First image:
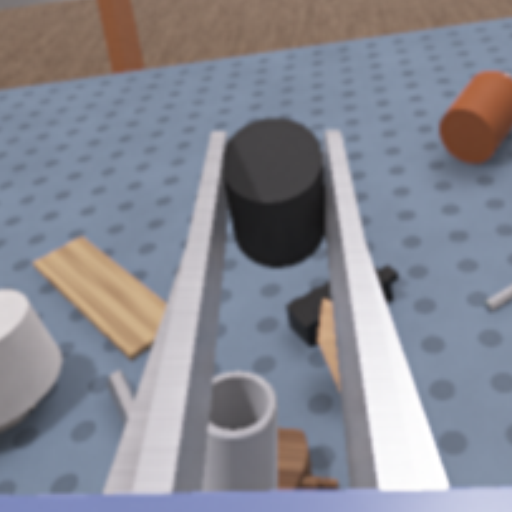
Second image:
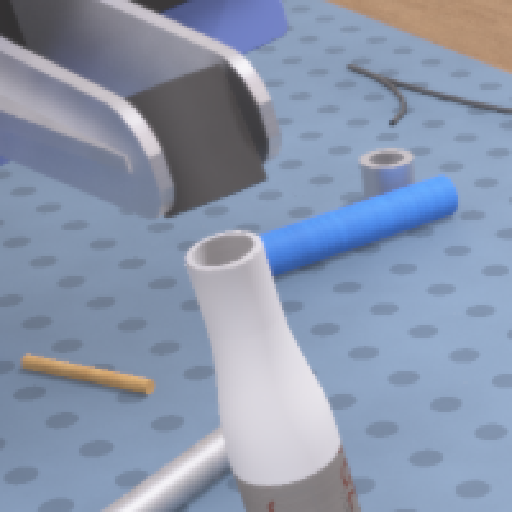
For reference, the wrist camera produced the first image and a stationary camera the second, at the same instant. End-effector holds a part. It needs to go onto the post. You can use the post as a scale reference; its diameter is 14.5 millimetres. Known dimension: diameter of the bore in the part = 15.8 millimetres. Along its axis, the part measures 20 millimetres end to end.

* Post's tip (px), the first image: [235, 402]
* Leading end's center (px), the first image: [280, 224]
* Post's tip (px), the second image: [223, 249]
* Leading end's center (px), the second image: [217, 198]
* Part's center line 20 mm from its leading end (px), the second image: [169, 86]
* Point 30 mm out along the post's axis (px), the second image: [177, 102]
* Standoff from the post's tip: 20.8 mm
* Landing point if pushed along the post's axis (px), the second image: [249, 302]
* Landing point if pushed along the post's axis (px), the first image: [280, 318]

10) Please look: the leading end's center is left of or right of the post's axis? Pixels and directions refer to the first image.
Right

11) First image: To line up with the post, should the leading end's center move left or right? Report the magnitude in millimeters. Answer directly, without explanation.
Left, 8.4 mm

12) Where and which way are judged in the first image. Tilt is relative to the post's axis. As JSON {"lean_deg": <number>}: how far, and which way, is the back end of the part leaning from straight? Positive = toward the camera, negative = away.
{"lean_deg": 24}

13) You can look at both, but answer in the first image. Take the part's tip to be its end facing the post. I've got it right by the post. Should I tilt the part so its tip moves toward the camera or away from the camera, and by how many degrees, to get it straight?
Tip toward the camera, 24°

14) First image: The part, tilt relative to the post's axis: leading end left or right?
Right

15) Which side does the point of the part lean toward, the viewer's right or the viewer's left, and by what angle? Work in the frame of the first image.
The viewer's right, 5°

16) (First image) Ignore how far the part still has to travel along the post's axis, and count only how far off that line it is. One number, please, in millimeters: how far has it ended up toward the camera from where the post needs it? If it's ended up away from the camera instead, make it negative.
-20.7 mm

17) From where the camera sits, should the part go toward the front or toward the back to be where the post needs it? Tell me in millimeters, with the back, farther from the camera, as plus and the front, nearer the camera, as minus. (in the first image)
-20.7 mm

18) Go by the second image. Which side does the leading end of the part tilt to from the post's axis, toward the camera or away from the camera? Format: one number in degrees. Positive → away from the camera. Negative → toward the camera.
-24

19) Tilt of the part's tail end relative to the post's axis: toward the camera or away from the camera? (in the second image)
Away
